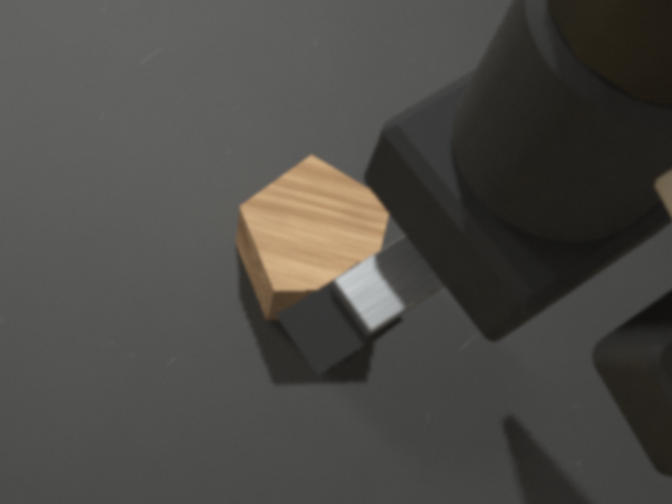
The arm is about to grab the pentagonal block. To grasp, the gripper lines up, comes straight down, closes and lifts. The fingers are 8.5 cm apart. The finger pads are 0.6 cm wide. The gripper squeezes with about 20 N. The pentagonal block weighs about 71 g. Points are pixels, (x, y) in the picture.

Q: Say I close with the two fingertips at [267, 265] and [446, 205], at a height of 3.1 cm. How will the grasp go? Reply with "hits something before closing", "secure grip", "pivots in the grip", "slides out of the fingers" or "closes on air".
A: hits something before closing
